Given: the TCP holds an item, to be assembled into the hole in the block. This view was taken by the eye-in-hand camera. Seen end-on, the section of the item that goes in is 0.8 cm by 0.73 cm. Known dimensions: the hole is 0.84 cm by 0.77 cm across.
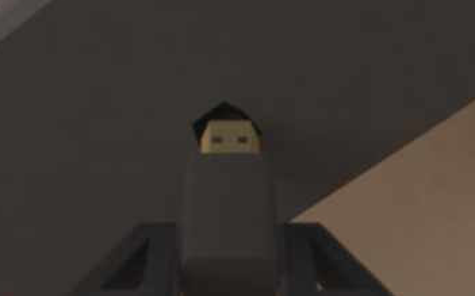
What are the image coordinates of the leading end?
[230, 142]

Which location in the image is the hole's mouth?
[224, 131]

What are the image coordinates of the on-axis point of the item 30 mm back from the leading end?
[230, 271]

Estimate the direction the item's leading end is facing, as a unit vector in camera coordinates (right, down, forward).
[0.00, -0.47, 0.88]

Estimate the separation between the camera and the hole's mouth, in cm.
14.2 cm

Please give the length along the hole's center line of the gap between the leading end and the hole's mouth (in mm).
1.8 mm

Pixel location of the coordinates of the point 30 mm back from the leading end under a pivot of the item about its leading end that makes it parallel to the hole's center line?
[236, 265]

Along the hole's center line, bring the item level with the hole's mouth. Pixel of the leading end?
[229, 136]

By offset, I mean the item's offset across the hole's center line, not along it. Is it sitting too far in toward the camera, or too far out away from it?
Too far out away from it

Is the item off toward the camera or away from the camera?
away from the camera

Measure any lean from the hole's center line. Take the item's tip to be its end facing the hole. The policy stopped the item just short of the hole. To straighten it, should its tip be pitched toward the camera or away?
Its tip should be pitched away from the camera.

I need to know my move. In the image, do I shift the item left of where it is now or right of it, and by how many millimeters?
Left of it, 0.8 mm

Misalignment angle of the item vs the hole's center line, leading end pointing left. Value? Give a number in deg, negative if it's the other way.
-1

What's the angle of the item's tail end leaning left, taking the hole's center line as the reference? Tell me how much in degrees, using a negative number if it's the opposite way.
+1

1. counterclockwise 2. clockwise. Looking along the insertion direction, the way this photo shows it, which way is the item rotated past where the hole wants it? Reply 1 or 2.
2

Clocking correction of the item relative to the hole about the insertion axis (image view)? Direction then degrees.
CCW 38 deg
